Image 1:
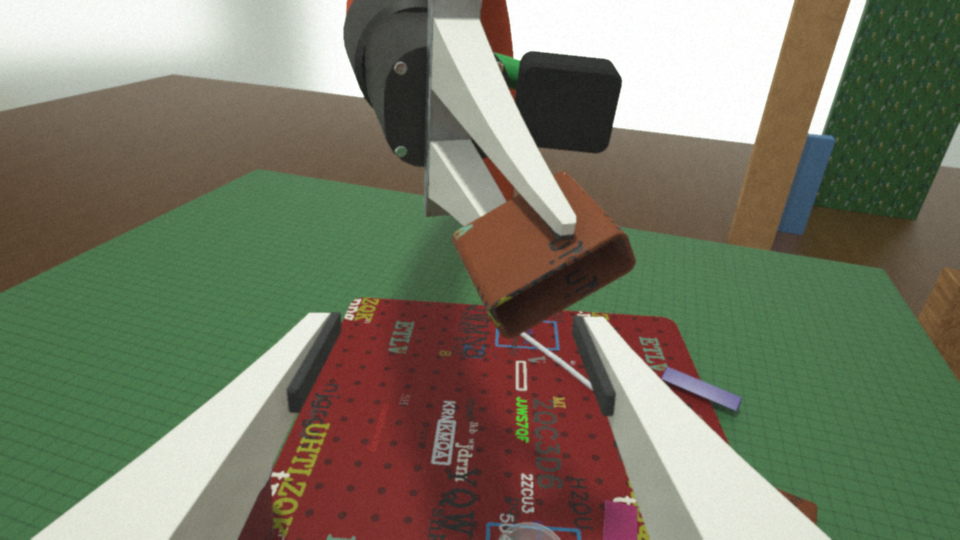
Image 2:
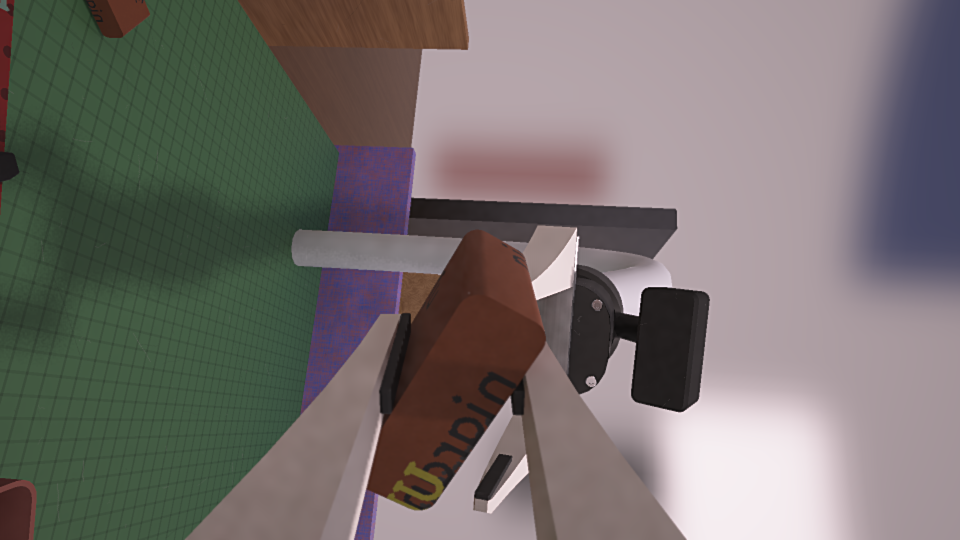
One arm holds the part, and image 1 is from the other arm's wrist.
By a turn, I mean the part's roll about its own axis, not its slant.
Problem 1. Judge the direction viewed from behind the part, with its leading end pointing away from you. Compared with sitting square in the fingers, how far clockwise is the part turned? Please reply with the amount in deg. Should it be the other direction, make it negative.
29

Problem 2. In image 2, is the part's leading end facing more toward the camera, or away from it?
Away

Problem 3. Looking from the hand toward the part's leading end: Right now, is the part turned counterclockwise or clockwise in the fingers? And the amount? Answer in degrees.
29° clockwise

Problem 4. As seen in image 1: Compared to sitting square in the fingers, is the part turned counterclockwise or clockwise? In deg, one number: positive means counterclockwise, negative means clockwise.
29
